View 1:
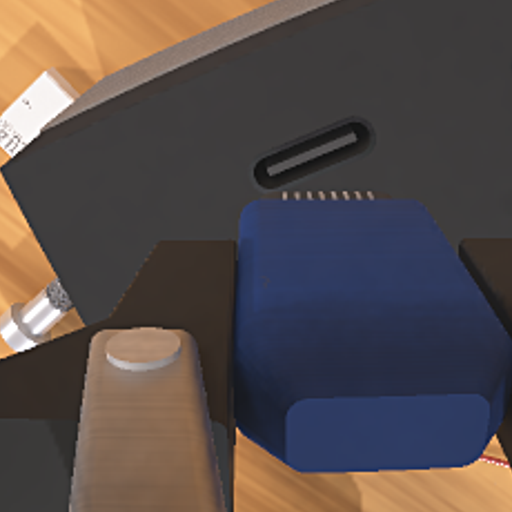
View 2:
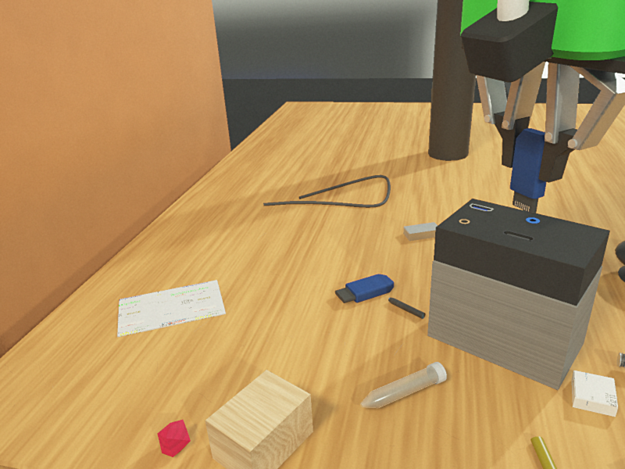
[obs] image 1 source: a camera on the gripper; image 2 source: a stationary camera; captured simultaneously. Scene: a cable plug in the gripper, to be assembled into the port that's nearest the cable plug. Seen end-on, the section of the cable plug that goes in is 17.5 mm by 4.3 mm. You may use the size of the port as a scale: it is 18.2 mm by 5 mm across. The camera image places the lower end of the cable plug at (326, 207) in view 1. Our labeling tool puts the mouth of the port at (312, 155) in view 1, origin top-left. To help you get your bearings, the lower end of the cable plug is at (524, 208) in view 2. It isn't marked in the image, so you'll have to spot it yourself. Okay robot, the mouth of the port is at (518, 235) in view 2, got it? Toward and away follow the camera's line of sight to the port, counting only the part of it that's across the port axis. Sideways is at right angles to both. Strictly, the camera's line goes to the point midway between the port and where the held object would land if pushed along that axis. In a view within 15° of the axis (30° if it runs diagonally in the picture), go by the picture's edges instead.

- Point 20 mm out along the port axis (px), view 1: (323, 195)
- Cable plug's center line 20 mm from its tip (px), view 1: (343, 268)
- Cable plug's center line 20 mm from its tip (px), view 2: (528, 178)
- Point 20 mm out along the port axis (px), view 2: (522, 207)
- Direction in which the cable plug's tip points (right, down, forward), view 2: [0.05, 0.89, 0.46]
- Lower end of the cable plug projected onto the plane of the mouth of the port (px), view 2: (520, 234)
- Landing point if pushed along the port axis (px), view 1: (315, 169)
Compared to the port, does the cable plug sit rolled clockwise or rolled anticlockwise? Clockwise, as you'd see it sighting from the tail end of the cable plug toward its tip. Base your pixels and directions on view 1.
Clockwise
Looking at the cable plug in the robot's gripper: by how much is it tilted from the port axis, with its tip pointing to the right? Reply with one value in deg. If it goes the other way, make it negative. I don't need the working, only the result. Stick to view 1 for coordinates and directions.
0
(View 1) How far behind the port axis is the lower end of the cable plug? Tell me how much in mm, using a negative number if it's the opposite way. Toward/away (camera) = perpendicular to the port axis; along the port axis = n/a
2.1
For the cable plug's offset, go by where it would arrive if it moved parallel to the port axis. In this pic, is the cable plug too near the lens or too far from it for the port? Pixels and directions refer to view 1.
Too far
